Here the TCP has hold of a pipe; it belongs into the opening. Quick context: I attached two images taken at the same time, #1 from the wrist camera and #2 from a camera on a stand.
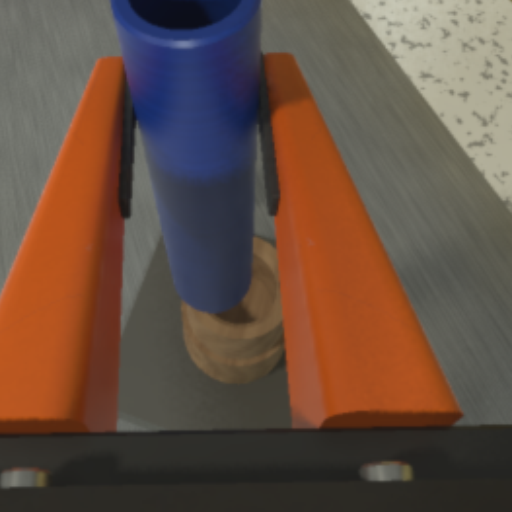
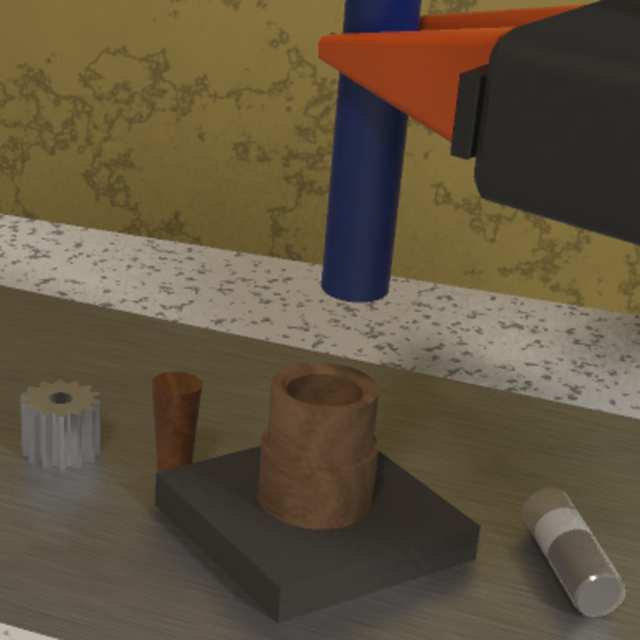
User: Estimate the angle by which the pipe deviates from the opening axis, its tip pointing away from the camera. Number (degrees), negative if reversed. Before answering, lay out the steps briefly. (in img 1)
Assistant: If it were straight, the pipe would be seen about 23° from end-on
It's seen about 21° from end-on
Its top leans 23 - 21 = 2° closer to the camera, so its tip points farther from the camera
Final answer: 2
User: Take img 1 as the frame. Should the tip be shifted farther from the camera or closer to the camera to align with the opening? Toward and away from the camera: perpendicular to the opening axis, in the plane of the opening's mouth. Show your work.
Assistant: Img 1: tip at (212, 272), opening at (238, 283)
Img 2: tip at (354, 287), opening at (325, 386)
Let g be the gap along the axis, d the offset away from img 1's camera, and s the offset to the right in img 1
s ≈ -8.3 mm
In img 1 it looks 1.9 mm out along the axis: 0.38 g + 0.92 d + 0.04 s = 1.9
In img 2 it looks 32.1 mm out along the axis: 0.89 g + 0.29 d + 0.34 s = 32.1
Solving: g = 44.4 mm, d = -15.9 mm
Final answer: farther
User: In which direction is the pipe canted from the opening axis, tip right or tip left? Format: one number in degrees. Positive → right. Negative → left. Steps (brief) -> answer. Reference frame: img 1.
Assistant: Tip at (212, 272)
50 mm back along its center line: (203, 182)
If it were straight, that would be at (213, 176)
The difference has a component of 8.8 px left
At about 4.71 px/mm, that's 8.8 / 4.71 = 1.9 mm
Its top leans asin(1.9 / 50) = 2° that way, so its tip points right
Final answer: 2
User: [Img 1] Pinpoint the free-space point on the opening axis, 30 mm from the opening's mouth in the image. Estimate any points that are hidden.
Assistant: (242, 244)
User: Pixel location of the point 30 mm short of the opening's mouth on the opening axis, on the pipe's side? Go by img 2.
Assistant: (332, 305)
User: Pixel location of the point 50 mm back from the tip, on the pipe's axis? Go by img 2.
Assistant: (369, 136)
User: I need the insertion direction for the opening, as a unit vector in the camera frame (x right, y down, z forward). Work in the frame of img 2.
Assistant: [-0.04, 0.86, 0.51]
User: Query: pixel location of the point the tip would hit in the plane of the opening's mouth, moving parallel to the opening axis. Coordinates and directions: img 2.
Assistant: (343, 409)
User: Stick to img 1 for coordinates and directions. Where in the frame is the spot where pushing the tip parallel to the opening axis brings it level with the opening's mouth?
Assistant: (211, 327)
